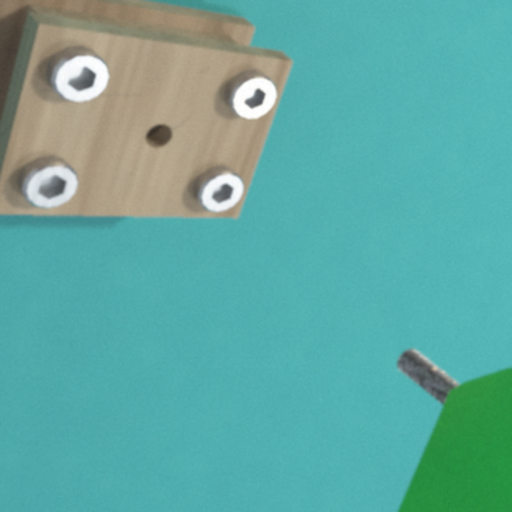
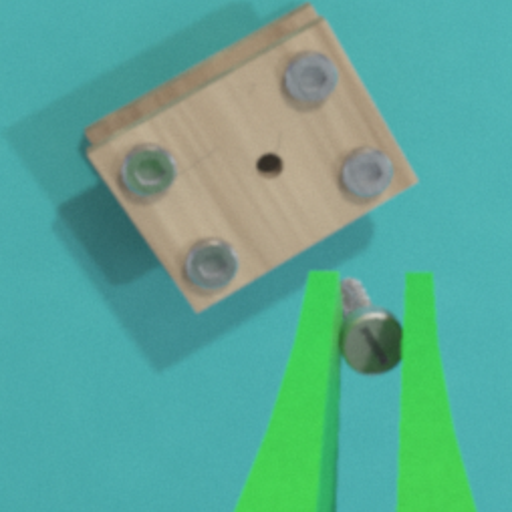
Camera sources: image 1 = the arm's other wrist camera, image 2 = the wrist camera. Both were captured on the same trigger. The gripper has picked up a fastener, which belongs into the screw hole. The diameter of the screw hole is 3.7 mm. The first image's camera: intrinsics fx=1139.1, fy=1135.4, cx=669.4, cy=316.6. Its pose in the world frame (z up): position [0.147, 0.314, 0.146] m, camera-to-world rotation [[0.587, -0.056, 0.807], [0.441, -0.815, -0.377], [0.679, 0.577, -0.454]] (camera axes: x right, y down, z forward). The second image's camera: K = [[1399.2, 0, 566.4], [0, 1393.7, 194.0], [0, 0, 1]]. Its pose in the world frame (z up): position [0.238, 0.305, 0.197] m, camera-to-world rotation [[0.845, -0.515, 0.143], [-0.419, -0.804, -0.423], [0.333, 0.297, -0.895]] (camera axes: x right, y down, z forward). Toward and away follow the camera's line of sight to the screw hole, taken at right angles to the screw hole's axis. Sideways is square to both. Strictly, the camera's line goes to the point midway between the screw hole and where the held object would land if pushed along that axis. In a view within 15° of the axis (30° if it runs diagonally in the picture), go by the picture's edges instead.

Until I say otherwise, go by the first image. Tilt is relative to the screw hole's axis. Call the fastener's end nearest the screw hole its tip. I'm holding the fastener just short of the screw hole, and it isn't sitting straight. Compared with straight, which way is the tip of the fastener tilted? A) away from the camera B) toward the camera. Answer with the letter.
A
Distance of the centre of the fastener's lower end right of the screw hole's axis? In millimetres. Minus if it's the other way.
3.0
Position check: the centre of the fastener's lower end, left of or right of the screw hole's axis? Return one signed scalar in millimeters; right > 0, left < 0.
3.0
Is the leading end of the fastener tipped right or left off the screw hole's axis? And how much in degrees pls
left, 6°
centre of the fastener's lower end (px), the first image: [406, 359]
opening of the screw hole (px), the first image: [159, 135]
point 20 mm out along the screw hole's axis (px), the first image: [233, 214]
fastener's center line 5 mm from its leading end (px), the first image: [433, 380]
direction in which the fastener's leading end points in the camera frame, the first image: [-0.73, -0.47, 0.50]
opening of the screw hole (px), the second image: [269, 166]
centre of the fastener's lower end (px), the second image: [348, 292]
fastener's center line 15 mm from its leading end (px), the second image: [369, 336]
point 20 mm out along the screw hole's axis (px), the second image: [293, 211]
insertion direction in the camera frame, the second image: [-0.33, -0.30, 0.89]
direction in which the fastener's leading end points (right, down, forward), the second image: [-0.27, -0.19, 0.94]
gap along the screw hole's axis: 55.1 mm
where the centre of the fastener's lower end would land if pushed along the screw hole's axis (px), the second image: [268, 144]
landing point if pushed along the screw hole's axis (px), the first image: [174, 119]
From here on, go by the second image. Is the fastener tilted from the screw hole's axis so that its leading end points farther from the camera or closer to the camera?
farther
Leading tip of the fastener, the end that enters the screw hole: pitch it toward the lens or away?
Toward the lens
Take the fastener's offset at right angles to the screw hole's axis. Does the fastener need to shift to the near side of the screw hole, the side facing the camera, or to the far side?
far
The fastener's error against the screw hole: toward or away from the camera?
Toward
